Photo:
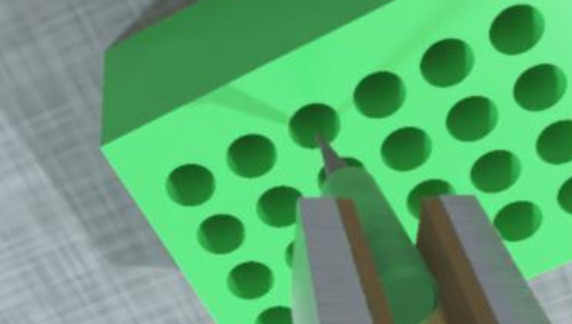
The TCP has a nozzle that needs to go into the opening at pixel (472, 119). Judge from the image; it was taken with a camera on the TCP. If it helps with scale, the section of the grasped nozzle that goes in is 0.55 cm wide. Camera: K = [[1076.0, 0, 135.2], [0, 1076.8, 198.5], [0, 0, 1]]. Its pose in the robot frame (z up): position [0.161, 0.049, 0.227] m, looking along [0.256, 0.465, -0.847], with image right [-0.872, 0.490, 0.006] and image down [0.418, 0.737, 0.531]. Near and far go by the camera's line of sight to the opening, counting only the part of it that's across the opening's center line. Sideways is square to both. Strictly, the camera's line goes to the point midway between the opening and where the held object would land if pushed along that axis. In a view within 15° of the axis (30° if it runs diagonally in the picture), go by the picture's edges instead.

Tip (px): (319, 136)
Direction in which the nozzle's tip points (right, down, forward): [-0.02, -0.39, 0.92]
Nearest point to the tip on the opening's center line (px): (474, 123)
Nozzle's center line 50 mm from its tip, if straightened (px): (369, 295)
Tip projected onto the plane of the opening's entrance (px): (317, 131)
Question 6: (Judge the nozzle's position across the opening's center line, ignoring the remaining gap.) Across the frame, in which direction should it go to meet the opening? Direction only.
right
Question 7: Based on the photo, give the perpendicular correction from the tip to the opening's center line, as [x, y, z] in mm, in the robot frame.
[-26.7, 12.0, 0.0]
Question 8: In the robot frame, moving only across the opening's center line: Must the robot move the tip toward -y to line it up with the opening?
No
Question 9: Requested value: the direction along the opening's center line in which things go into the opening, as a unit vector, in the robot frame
[0.00, 0.00, -1.00]
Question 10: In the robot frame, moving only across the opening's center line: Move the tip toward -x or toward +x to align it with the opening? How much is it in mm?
-x, 26.7 mm
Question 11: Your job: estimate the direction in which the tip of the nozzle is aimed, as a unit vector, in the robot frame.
[0.09, 0.14, -0.99]
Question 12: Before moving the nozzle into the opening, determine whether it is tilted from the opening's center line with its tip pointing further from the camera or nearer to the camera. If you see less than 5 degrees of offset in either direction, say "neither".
Further
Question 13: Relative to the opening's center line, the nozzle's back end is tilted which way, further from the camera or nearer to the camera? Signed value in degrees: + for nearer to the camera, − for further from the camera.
8
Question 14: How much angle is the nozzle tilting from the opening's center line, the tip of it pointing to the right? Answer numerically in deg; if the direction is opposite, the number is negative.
-5
